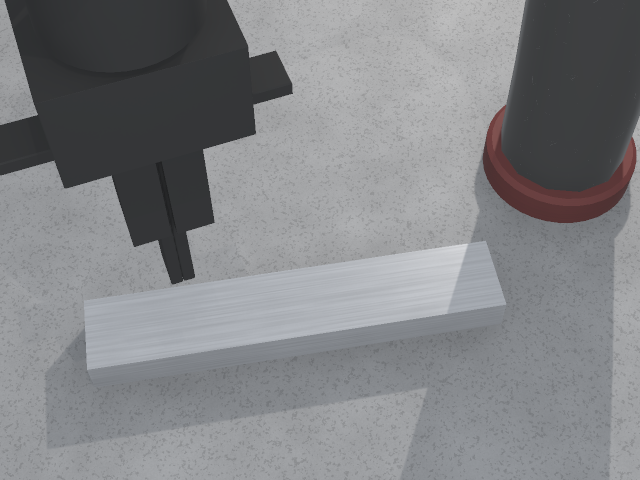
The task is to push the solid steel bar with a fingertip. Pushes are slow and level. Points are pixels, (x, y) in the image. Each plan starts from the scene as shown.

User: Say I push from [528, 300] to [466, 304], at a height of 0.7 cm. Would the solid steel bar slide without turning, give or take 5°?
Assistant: Yes.

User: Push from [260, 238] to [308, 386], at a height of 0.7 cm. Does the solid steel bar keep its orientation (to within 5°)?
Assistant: No

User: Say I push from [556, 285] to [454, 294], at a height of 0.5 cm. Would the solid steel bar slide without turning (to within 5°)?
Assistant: Yes

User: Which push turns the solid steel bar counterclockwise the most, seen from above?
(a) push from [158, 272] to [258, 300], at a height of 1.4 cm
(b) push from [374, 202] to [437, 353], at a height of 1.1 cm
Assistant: (a)

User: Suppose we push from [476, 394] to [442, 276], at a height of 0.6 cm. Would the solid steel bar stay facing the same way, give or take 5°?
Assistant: No.

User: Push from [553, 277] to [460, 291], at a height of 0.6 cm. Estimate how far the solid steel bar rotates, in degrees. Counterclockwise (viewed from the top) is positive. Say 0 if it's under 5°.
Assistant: 0

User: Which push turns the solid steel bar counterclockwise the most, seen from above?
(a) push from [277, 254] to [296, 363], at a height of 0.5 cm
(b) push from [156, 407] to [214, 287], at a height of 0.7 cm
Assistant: (a)
